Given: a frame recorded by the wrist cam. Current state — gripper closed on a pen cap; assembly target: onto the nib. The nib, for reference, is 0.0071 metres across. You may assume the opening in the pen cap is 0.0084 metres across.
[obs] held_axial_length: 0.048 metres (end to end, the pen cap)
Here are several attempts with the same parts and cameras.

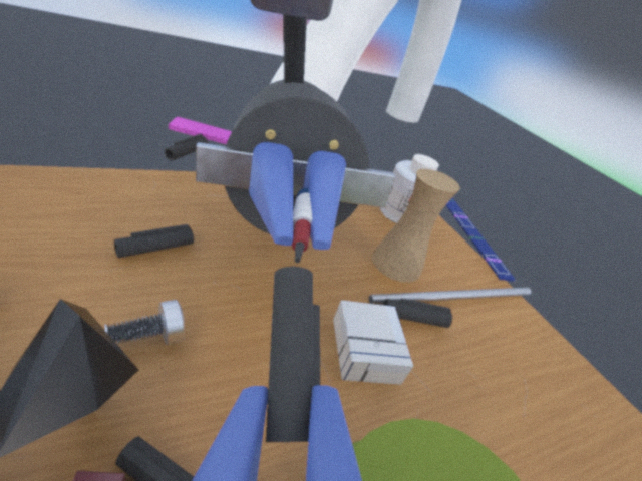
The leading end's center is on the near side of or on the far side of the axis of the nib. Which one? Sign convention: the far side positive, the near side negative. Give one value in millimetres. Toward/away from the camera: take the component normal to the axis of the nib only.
-3.5

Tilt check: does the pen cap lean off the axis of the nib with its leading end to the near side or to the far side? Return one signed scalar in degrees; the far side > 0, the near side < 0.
-34

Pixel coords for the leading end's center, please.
(293, 273)

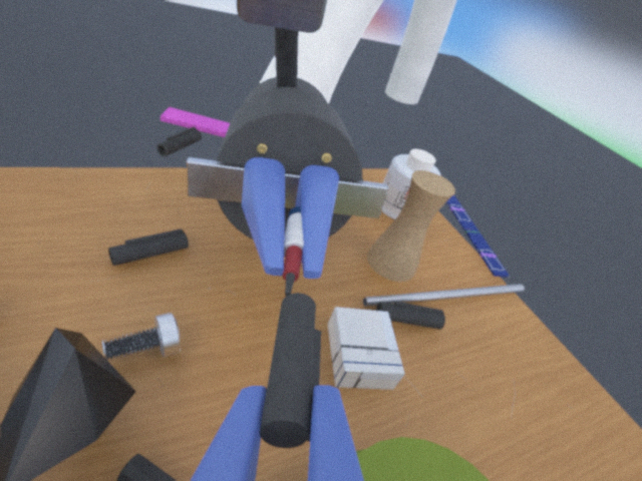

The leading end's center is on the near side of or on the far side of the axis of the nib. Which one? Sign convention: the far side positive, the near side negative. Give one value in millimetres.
1.4

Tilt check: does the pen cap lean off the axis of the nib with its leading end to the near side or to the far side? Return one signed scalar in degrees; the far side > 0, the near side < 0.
0

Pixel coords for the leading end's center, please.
(298, 305)

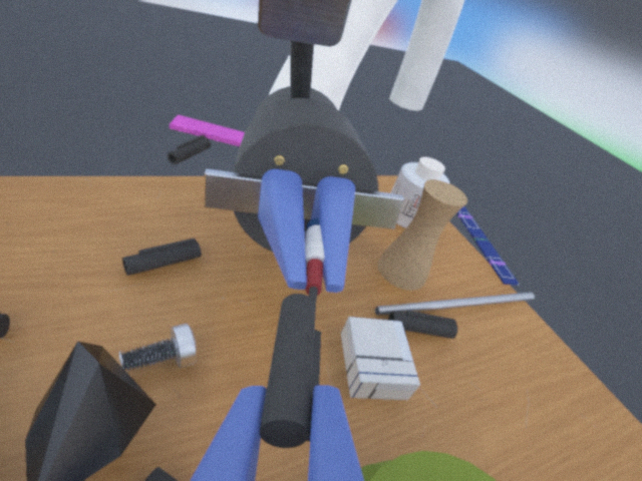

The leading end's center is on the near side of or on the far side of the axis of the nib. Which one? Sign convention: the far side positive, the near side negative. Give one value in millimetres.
-1.7

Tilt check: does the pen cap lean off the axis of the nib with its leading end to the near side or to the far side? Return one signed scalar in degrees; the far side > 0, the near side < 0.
0

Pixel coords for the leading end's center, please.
(298, 306)

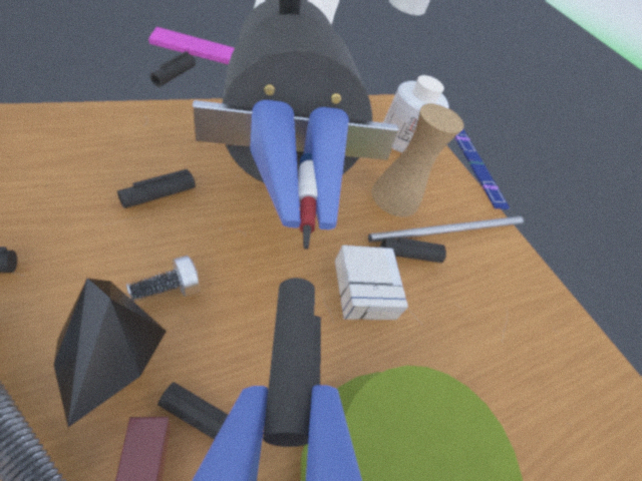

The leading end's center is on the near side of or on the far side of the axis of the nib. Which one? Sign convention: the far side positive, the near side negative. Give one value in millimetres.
-1.1

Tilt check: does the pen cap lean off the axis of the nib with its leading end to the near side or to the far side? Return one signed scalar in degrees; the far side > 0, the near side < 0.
-3

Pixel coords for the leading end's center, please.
(296, 288)

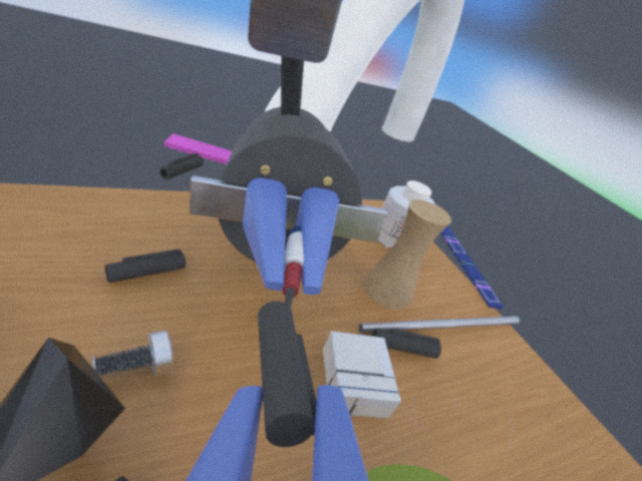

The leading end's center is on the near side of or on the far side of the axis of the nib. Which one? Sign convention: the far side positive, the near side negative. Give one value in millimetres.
2.7

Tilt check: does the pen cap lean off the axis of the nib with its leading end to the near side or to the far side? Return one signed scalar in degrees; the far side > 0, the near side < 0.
3

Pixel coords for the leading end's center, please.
(274, 314)

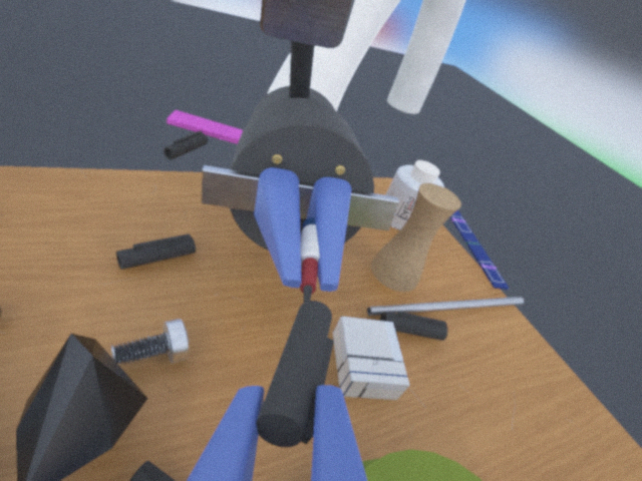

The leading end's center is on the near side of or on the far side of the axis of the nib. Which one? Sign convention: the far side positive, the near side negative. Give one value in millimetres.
0.0

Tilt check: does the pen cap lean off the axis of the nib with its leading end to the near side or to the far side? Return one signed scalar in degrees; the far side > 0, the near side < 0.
5

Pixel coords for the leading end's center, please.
(315, 314)
